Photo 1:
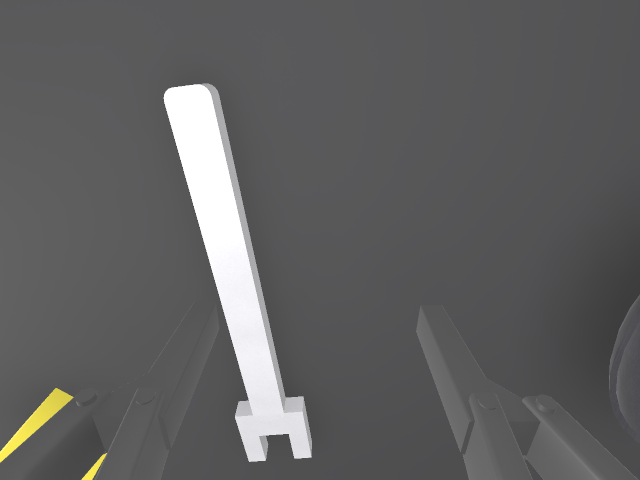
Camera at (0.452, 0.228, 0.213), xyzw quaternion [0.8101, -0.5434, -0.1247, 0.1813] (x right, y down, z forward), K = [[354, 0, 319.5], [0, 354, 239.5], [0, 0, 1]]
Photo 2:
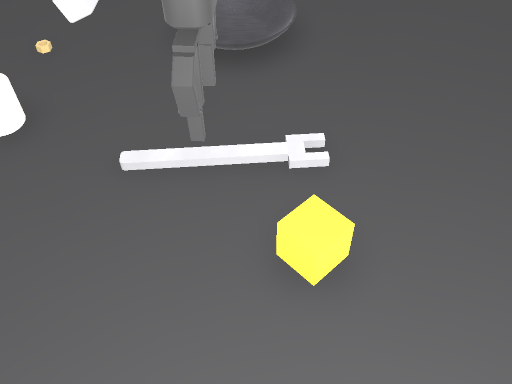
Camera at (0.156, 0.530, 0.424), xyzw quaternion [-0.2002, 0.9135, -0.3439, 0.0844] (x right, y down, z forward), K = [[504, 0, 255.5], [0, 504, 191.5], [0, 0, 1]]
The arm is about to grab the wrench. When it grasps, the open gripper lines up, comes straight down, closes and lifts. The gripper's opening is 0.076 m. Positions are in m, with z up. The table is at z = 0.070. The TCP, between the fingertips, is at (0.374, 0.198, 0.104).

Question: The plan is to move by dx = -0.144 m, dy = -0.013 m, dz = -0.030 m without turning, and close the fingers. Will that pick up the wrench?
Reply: No
